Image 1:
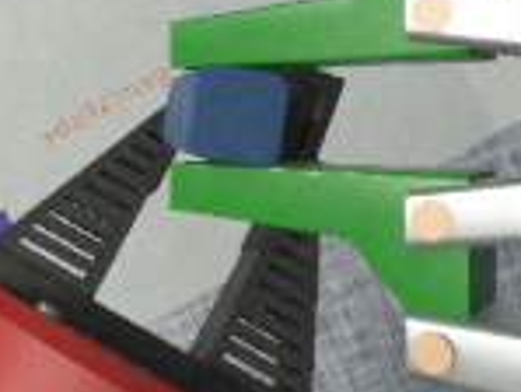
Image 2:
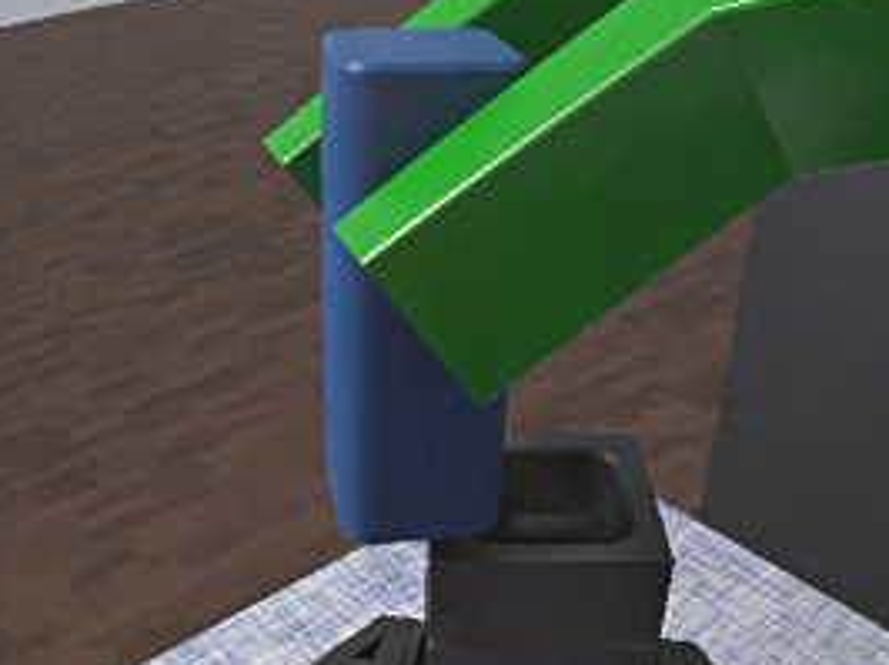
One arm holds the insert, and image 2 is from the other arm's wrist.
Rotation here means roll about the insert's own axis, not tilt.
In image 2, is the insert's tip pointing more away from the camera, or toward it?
Away
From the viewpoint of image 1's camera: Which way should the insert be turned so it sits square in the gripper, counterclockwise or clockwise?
Counterclockwise
